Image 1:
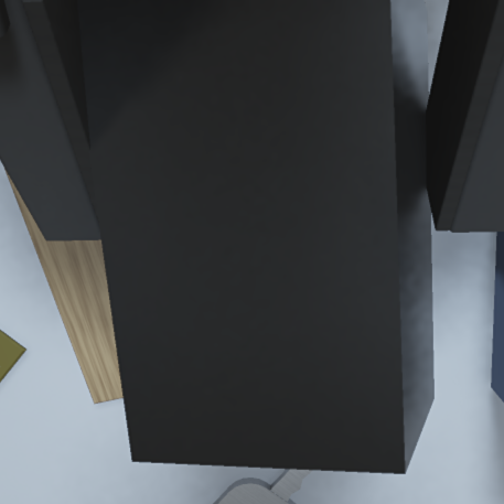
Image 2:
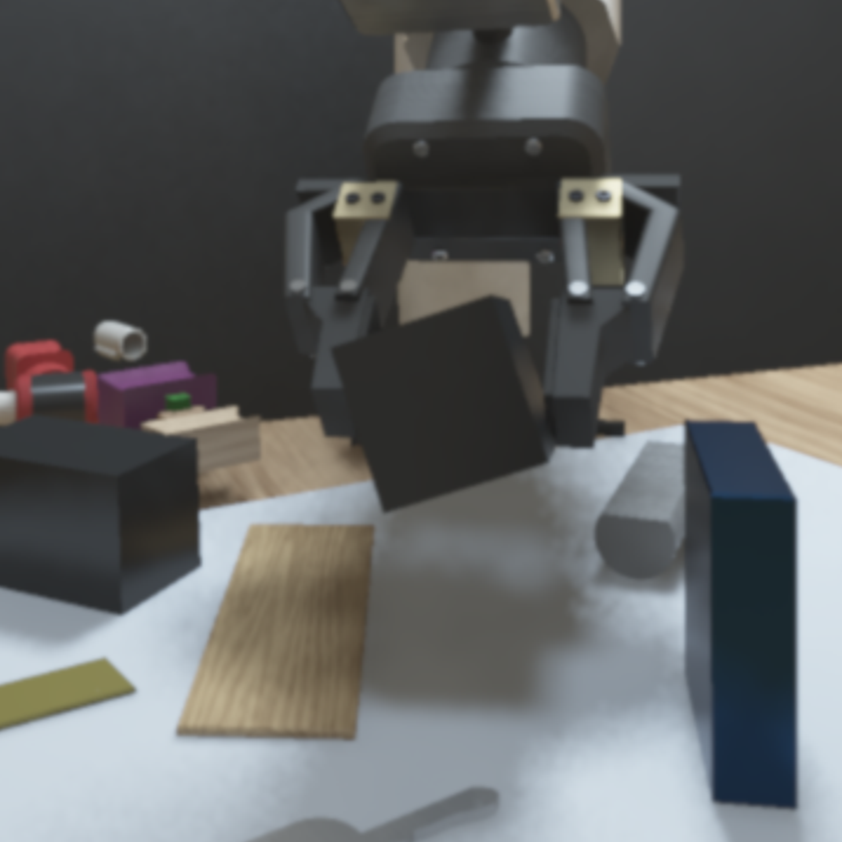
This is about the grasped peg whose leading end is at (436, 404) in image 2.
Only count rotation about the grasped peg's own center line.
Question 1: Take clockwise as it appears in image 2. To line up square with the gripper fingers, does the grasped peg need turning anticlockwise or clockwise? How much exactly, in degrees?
19° clockwise
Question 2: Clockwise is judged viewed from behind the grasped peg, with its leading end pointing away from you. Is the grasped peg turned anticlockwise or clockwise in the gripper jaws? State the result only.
clockwise
